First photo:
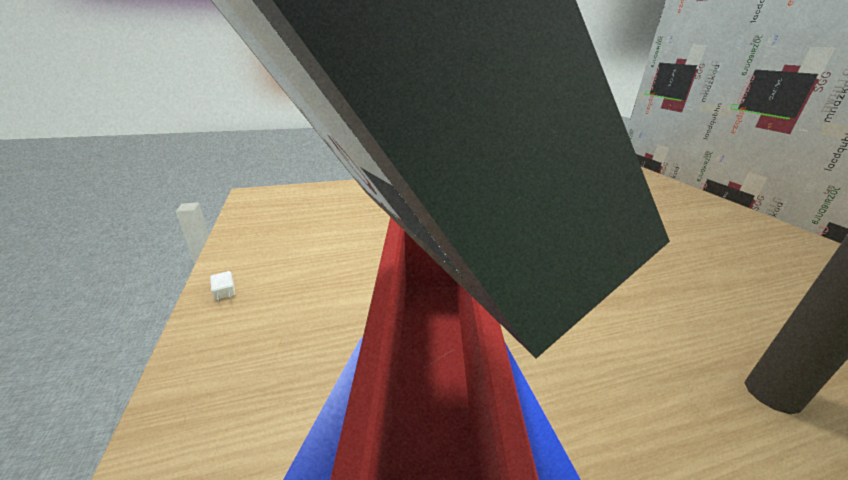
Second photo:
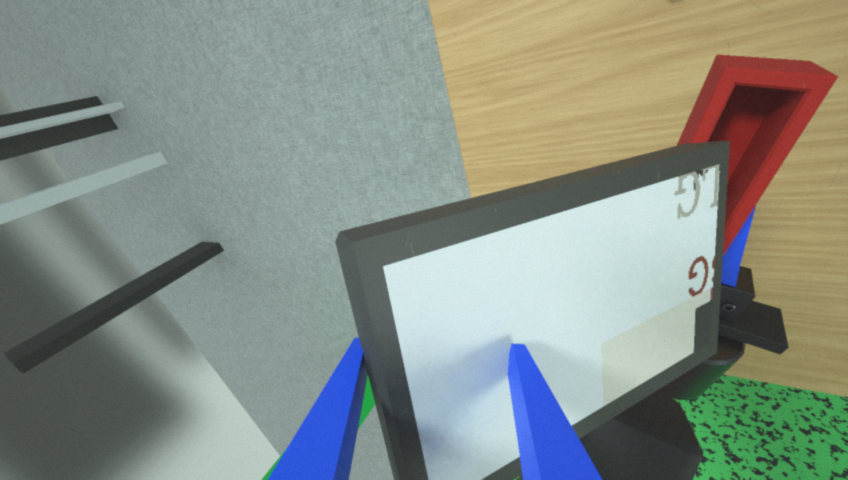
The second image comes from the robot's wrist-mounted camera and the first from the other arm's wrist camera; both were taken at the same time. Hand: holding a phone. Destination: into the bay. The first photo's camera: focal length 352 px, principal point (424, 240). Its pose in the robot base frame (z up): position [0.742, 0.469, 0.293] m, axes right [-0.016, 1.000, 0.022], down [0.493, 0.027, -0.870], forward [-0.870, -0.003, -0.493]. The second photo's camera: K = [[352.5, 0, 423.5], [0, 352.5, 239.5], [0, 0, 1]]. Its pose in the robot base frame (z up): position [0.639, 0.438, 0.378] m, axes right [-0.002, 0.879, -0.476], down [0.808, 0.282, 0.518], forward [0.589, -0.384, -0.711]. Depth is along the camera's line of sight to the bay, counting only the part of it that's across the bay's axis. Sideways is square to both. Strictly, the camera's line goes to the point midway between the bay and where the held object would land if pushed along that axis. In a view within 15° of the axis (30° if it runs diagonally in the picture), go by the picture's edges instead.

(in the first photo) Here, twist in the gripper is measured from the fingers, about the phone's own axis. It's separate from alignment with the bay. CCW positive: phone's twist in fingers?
+22.5°
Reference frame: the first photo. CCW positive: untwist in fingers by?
-22.5°
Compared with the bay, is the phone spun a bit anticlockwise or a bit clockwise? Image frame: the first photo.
anticlockwise
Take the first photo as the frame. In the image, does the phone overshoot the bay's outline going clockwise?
No.
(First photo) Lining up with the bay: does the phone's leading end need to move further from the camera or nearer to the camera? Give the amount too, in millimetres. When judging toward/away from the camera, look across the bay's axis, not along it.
Further, 6.5 mm
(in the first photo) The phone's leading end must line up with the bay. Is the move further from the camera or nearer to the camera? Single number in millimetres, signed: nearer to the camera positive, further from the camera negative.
-6.5
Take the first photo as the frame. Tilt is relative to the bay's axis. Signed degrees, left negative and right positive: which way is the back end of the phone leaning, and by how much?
-34.4°
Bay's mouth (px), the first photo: (432, 300)
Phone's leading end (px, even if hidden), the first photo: (435, 211)
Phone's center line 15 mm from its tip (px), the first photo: (365, 113)
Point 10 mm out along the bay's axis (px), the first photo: (434, 252)
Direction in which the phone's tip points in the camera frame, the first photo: [0.56, 0.73, 0.40]
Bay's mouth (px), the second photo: (710, 198)
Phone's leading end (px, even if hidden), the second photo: (704, 250)
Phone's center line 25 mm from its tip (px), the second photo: (644, 277)
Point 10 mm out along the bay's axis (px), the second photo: (712, 213)
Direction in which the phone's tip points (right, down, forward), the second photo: [0.90, -0.26, 0.36]
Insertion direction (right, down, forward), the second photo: [0.49, -0.51, 0.70]
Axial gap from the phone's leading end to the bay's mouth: 20.5 mm
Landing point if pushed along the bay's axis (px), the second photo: (700, 216)
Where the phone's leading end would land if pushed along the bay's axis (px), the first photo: (433, 326)
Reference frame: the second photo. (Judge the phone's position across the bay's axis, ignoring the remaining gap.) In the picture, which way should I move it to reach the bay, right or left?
right
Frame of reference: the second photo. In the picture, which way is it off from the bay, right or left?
left
